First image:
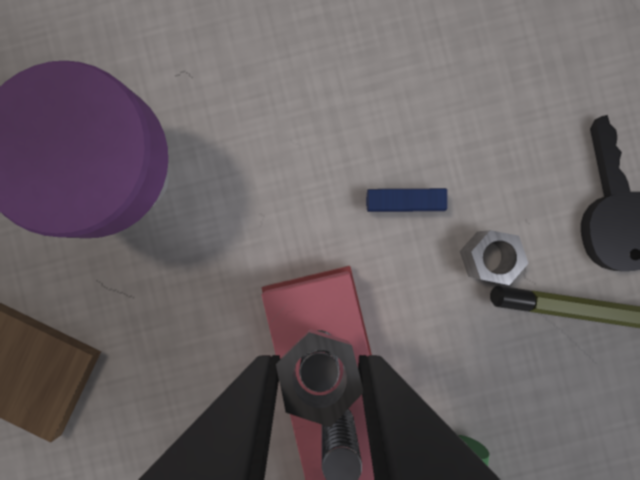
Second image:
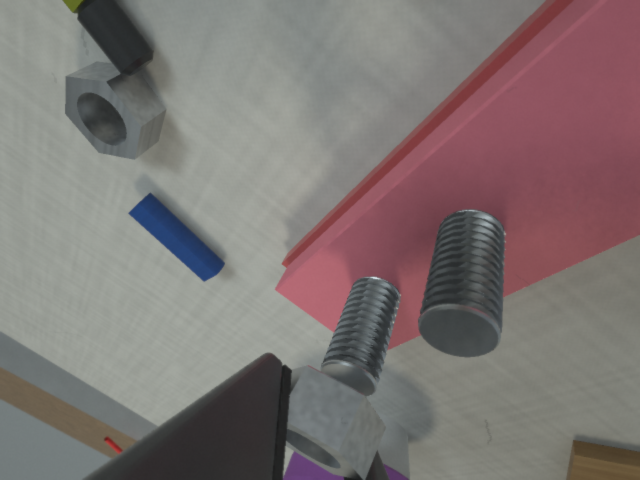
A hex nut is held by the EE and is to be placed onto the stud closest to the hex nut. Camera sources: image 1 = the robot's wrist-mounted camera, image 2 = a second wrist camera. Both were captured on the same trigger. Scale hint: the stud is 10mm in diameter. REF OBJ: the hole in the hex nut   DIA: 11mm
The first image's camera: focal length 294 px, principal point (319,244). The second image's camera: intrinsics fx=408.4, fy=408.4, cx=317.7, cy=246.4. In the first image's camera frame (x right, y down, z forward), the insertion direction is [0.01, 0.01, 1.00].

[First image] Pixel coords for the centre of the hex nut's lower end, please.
(319,369)

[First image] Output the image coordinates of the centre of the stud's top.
(319,372)

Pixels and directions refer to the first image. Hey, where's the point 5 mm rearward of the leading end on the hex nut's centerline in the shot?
(319,374)

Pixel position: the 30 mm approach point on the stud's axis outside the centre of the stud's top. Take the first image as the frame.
(317,465)

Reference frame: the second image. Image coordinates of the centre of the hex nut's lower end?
(333,396)

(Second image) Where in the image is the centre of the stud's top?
(347,380)

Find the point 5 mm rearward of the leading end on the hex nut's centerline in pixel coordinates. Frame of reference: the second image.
(318,425)

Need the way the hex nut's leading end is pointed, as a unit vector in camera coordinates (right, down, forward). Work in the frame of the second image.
[0.47, -0.69, 0.55]

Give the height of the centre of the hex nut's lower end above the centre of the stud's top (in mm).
2.7

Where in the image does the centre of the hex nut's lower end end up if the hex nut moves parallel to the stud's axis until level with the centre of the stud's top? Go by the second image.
(338,382)

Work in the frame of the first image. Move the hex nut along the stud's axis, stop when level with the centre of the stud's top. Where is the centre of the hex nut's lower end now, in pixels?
(319,364)

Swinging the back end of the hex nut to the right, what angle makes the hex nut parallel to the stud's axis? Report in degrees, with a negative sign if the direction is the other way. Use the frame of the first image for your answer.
0

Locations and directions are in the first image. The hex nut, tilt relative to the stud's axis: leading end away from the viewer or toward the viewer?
Away

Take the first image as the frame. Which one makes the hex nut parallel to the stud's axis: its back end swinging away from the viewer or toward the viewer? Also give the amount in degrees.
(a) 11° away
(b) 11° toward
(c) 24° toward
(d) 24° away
a

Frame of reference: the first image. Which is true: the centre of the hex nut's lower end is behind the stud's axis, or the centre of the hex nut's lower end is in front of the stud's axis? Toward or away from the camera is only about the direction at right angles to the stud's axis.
In front
